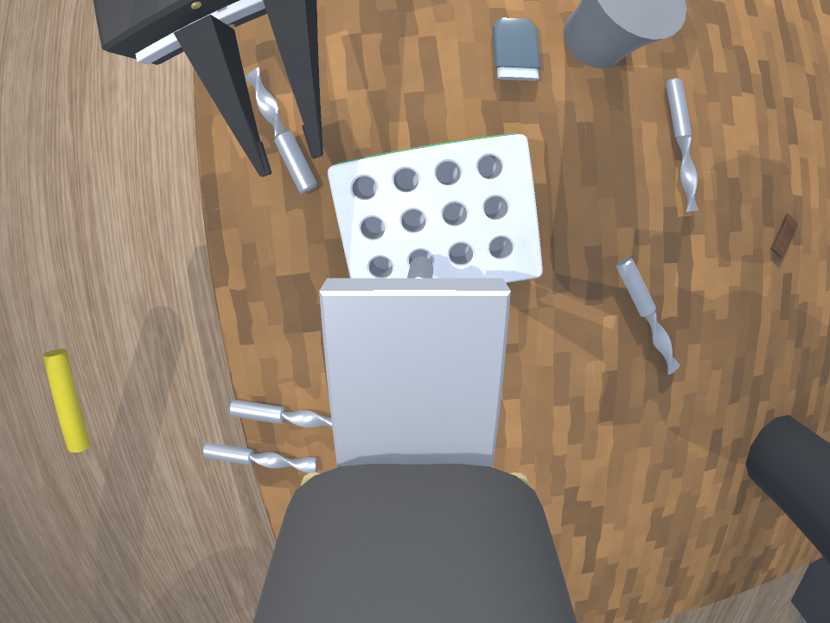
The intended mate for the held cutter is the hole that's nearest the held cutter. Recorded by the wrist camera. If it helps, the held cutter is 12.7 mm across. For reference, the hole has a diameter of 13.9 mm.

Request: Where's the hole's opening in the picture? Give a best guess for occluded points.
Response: (420, 261)
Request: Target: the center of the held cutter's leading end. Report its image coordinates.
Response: (421, 267)
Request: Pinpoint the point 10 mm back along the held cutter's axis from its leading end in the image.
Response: (420, 272)
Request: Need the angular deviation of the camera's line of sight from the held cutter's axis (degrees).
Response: 15.3
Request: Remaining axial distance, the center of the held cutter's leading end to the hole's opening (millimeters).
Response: Unclear from nearly end-on: roughly 1 to 28 mm. A side view would settle it.
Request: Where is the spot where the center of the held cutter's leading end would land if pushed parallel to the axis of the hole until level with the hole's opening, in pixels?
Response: (421, 260)
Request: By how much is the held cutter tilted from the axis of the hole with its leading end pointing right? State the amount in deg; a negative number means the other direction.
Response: 2.1
